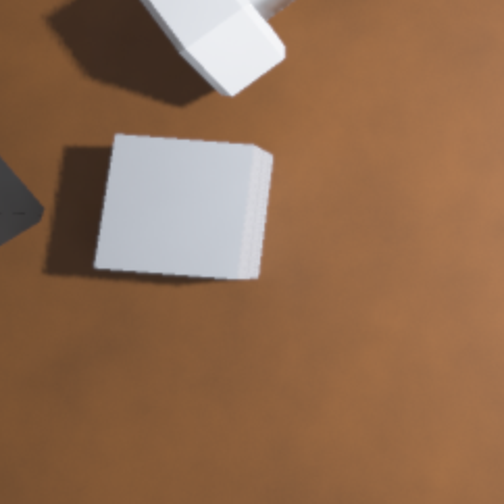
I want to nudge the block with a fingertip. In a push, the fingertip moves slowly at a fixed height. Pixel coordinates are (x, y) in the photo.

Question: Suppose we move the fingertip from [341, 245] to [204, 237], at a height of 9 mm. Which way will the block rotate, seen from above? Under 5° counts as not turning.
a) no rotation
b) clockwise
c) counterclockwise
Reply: b
